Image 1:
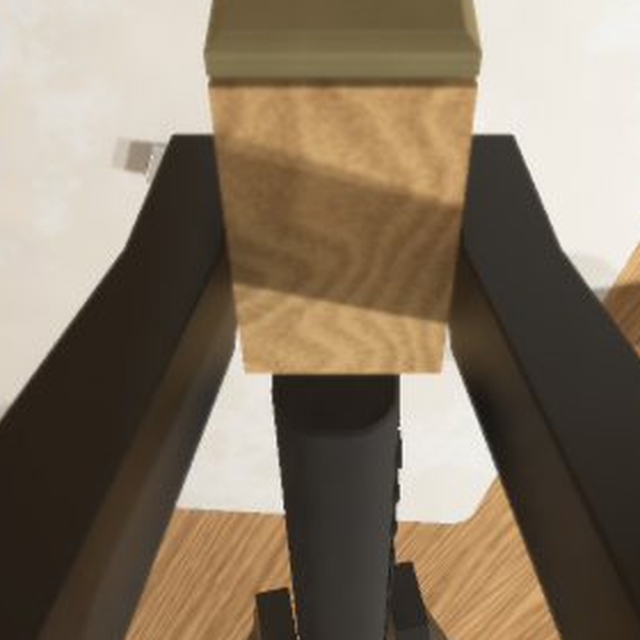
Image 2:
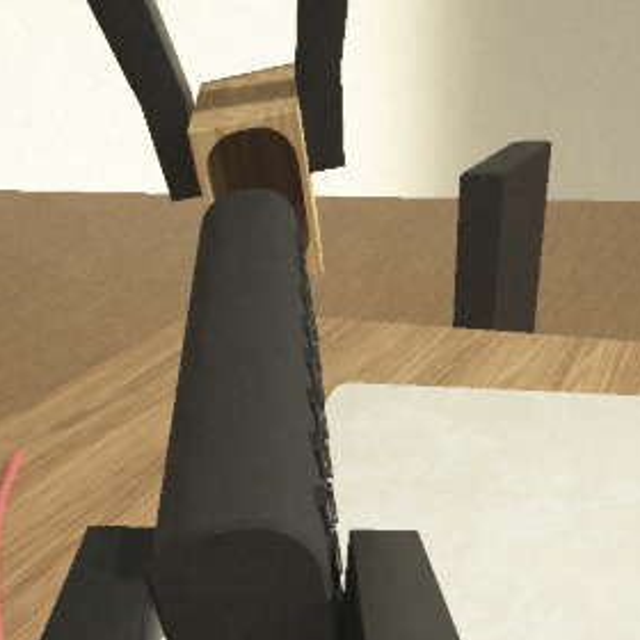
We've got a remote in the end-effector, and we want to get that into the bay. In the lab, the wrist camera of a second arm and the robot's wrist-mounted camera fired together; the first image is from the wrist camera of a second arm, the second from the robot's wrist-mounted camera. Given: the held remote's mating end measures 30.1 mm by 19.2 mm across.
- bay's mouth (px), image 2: (258, 205)
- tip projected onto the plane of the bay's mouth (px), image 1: (335, 242)
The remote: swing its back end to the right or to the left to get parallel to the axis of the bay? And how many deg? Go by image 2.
0°
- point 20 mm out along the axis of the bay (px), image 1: (342, 355)
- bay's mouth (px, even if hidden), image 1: (342, 266)
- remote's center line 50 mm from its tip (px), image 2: (254, 380)
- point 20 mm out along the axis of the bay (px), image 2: (257, 237)
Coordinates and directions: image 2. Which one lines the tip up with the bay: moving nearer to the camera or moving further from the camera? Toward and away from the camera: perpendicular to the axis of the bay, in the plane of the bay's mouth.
nearer
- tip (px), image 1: (336, 348)
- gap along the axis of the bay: 24.2 mm
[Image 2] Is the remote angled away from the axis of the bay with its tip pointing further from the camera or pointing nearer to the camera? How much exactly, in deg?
0°
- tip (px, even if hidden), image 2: (256, 267)
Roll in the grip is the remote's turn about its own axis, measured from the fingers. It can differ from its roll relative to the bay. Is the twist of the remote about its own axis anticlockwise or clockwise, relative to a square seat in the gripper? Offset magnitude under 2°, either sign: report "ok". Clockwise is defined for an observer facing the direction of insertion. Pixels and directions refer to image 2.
anticlockwise
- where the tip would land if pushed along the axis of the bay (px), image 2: (257, 226)
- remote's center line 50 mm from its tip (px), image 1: (339, 503)
